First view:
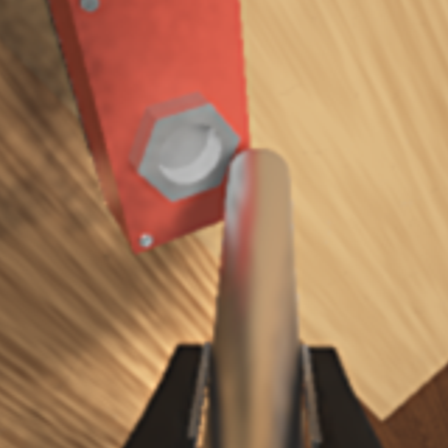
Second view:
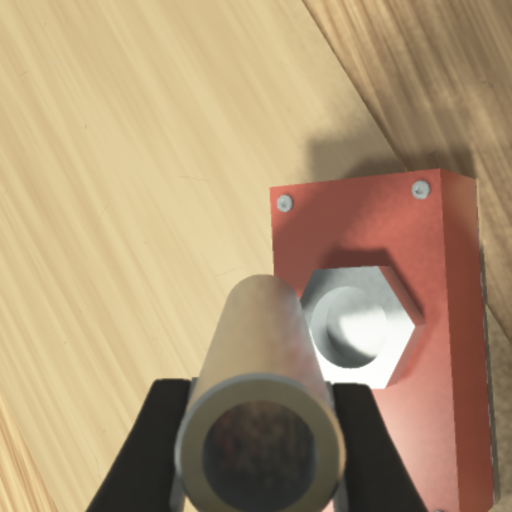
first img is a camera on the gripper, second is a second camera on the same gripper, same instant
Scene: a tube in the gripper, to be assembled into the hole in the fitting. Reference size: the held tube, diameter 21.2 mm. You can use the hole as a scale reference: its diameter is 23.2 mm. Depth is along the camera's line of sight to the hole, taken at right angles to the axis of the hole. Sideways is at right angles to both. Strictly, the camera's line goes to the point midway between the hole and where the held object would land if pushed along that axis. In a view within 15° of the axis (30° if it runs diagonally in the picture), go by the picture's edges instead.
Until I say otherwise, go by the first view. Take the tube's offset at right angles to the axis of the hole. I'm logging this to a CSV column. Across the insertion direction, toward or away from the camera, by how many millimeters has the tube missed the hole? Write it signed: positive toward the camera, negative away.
-14

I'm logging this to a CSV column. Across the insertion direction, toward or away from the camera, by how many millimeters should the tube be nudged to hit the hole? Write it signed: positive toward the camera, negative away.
14

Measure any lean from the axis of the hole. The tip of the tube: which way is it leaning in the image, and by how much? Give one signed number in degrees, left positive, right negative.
-21°

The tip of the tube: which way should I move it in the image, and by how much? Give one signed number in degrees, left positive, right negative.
21°

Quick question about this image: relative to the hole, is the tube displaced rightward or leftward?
It's displaced rightward.

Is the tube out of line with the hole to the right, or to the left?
right

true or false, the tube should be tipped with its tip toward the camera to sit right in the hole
true
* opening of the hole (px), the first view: (190, 154)
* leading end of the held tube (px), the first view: (259, 175)
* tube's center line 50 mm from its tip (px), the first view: (257, 265)
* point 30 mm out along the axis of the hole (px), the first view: (227, 199)
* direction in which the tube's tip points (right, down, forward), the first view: [0.02, -0.60, 0.80]
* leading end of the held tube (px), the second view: (262, 312)
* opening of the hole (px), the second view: (348, 327)
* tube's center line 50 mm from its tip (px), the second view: (262, 346)
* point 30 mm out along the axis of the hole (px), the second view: (301, 337)
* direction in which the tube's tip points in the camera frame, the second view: [0.01, -0.08, 1.00]
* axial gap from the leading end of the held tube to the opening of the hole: 0.017 m
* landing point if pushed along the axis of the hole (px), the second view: (290, 309)
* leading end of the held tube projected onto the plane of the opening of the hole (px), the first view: (237, 152)
